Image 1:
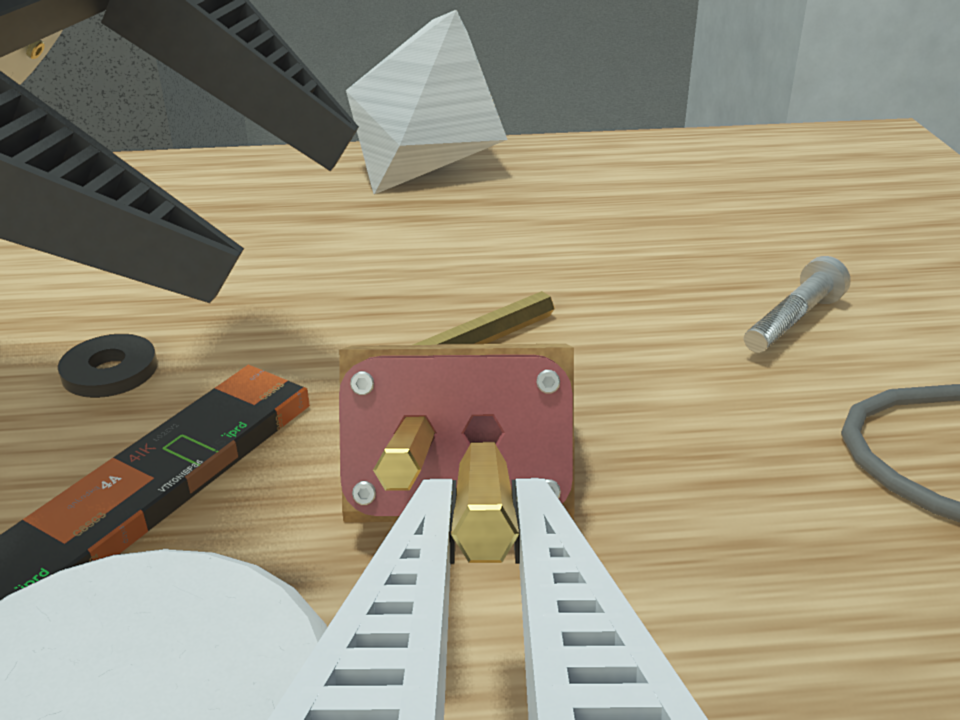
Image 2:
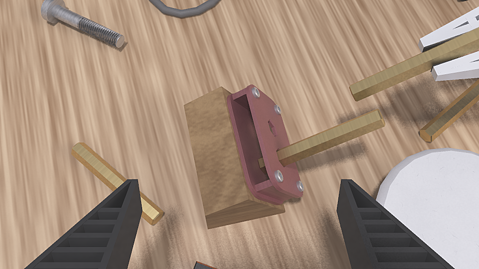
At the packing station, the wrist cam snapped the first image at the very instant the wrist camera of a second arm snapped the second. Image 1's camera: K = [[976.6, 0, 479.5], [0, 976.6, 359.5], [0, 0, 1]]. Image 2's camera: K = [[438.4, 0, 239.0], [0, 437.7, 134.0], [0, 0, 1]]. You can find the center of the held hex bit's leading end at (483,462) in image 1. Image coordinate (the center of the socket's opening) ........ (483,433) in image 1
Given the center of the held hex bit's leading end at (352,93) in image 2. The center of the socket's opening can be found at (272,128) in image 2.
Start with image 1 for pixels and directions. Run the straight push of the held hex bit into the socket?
Yes. It's lined up and straight, so guide it straight in.
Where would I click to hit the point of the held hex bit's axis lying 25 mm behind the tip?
(483,486)
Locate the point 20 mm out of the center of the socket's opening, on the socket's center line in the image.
(483,446)
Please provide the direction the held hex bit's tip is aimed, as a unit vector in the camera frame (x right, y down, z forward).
[0.00, -0.05, 1.00]
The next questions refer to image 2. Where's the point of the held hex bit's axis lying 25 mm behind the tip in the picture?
(408,68)
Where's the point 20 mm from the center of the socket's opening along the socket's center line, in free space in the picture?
(311,111)
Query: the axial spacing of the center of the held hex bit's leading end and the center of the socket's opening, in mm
39.8
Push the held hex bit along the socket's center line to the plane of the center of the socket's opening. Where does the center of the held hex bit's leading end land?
(272,128)
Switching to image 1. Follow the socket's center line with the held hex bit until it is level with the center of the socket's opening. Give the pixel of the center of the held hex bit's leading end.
(482,433)
